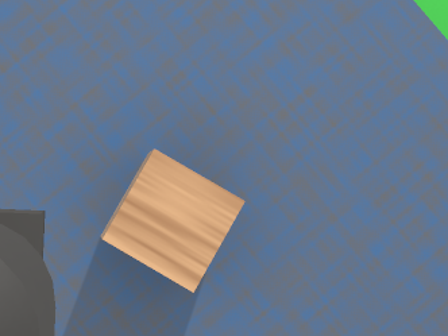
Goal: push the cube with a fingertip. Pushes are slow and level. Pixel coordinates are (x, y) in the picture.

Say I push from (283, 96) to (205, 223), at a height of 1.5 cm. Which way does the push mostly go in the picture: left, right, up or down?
down

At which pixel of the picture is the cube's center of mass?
(169, 219)

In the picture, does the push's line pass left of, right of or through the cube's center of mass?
Right of it

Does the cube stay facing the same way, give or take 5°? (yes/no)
no
